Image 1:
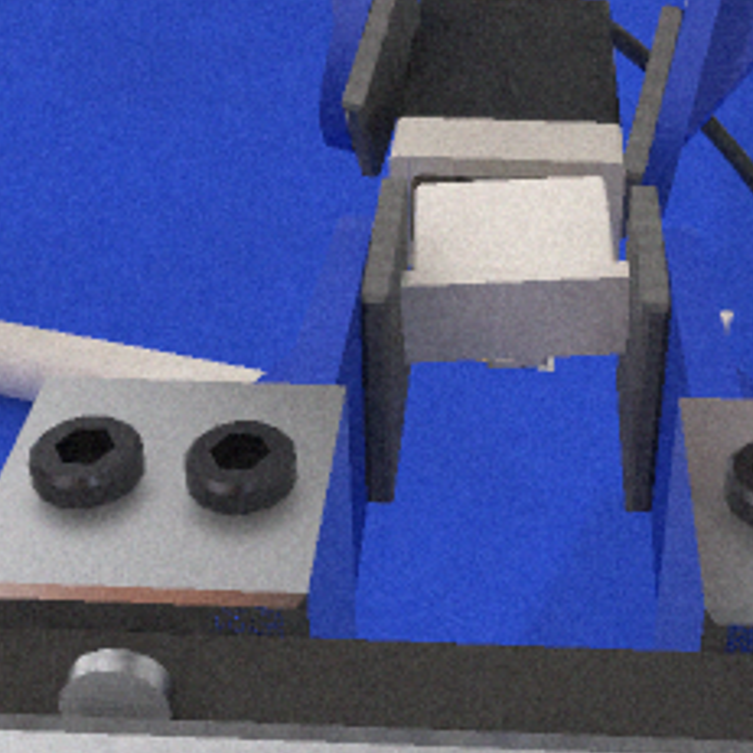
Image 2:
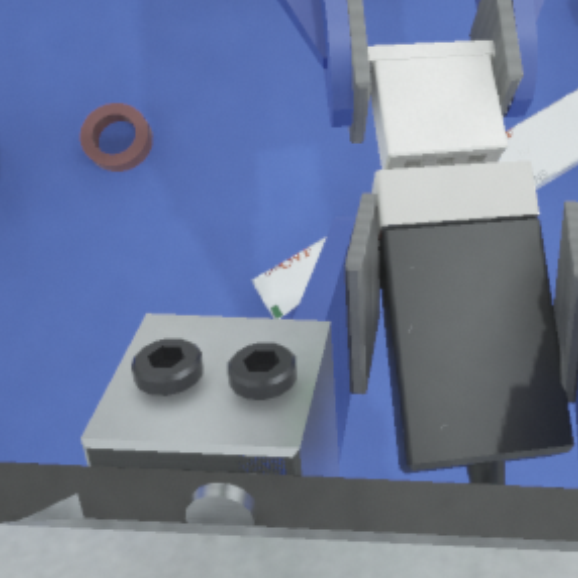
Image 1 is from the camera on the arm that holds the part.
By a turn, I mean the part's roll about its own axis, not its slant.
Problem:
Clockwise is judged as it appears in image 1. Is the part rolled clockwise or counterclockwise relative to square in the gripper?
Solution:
counterclockwise
